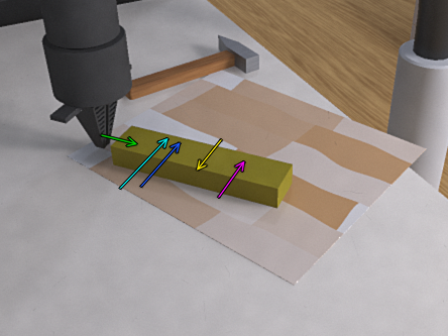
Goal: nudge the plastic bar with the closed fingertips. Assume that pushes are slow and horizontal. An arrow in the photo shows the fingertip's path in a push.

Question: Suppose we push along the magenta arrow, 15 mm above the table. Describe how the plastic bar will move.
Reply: It slides, and turns counterclockwise by about 25° (seen from above).
